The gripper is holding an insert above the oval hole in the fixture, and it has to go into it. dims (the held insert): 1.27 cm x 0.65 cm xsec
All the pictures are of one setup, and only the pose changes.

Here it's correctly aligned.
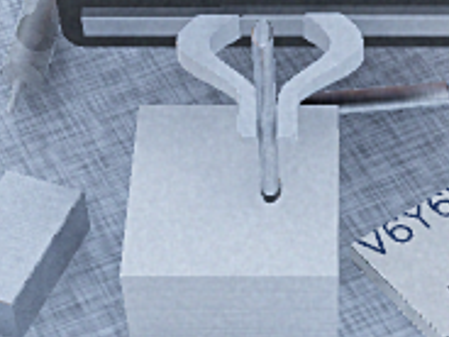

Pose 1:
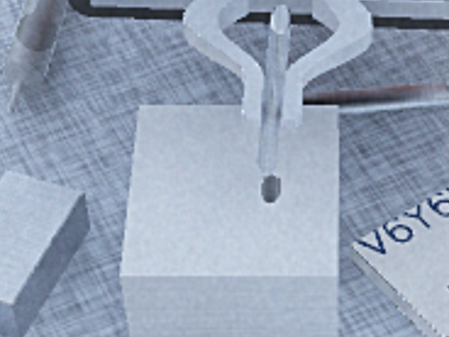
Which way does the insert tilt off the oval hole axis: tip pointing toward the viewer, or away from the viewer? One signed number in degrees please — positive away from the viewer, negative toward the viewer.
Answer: 4

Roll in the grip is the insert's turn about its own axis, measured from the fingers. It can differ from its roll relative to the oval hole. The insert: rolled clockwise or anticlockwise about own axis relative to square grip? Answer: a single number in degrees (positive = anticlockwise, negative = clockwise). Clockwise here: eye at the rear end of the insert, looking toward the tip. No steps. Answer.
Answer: 0

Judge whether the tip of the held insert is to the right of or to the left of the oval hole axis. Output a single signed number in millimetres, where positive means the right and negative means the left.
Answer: -1
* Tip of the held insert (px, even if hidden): (267, 160)
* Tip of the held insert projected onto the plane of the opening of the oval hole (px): (268, 179)
